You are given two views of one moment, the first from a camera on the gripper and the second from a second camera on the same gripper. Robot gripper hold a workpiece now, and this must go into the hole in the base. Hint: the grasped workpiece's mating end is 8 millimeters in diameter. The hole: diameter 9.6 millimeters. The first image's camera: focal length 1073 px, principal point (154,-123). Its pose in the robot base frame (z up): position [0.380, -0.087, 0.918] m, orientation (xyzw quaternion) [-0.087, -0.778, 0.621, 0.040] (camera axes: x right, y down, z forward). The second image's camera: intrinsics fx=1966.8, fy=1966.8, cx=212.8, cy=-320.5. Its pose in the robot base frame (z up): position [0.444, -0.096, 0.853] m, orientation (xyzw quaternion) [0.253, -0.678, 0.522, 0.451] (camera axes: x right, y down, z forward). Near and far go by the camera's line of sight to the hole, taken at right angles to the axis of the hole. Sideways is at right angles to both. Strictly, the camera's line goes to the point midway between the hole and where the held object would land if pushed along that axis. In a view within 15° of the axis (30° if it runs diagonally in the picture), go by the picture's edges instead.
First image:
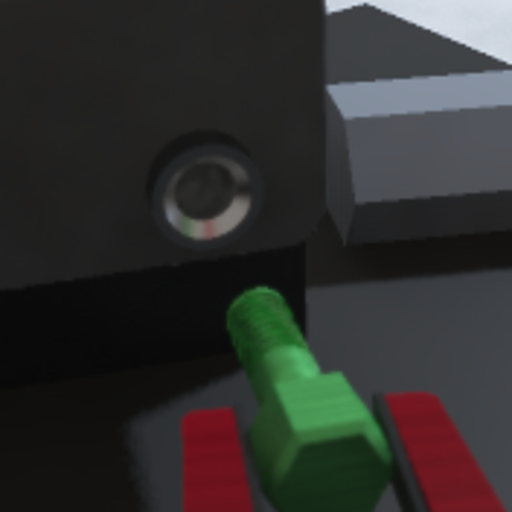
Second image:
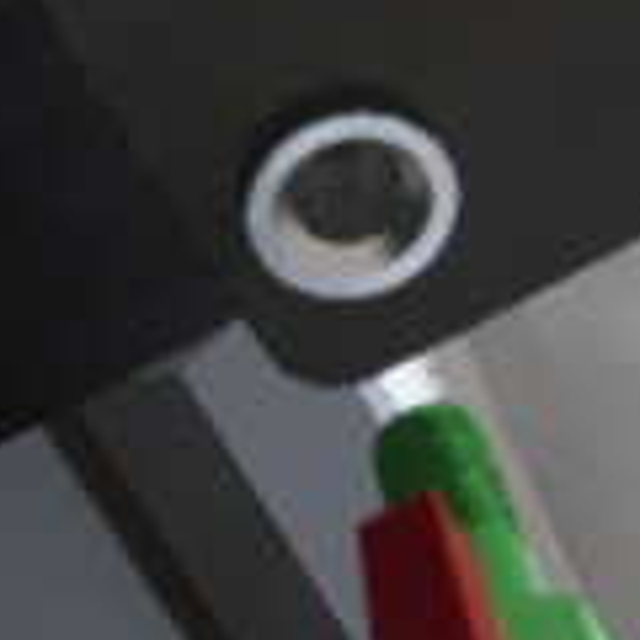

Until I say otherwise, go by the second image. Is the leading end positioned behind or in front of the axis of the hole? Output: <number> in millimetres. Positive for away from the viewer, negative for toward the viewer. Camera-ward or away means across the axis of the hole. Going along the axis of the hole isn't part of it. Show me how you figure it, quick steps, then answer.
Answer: The second image: leading end at (427,446), hole at (353,207)
The first image: leading end at (256,315), hole at (208,197)
Let g be the gap along the axis, d the offset away from the second image's camera, and s the offset to the right in the second image
s ≈ -0.4 mm
In the second image it looks 16.1 mm out along the axis: 0.59 g + 0.81 d = 16.1
In the first image it looks -0.7 mm across the axis (right is positive): 0.85 d + 0.52 s = -0.7
Solving: g = 28.1 mm, d = -0.6 mm
Answer: -0.6
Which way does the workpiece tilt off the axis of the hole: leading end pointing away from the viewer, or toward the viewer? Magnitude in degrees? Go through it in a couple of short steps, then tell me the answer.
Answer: If it were straight, the workpiece would be seen about 42° from end-on
It's seen about 42° from end-on
Its tail end leans 42 - 42 = 0°
Answer: 0°
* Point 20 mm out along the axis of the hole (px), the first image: (244,274)
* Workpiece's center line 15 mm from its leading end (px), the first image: (294,398)
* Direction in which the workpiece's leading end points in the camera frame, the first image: [-0.18, -0.22, 0.96]
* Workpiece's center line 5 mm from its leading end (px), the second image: (445,499)
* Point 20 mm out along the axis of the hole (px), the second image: (407,370)
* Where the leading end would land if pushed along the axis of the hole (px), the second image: (346,203)
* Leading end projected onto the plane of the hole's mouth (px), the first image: (203,199)
